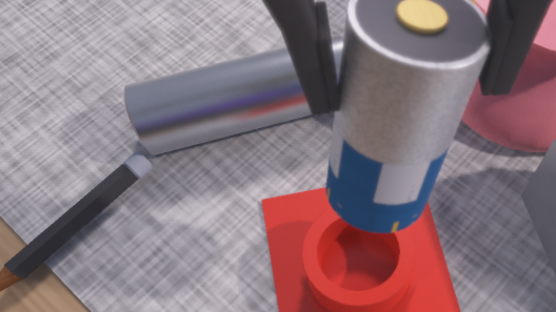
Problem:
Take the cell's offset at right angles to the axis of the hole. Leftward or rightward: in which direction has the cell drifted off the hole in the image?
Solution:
Rightward
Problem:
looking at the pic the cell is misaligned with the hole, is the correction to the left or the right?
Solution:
to the left
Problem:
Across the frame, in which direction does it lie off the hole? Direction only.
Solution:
right
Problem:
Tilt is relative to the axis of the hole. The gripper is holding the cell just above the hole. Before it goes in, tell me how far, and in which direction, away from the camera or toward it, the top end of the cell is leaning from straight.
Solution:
10 degrees, away from the camera
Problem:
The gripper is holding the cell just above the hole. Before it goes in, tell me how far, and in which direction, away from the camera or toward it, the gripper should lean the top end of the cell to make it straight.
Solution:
10 degrees, toward the camera
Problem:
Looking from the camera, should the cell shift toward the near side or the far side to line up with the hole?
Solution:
Near side
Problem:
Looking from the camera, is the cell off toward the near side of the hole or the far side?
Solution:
Far side
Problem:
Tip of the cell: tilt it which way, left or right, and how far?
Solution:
9° to the right
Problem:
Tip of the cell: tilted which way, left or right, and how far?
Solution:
9° to the left
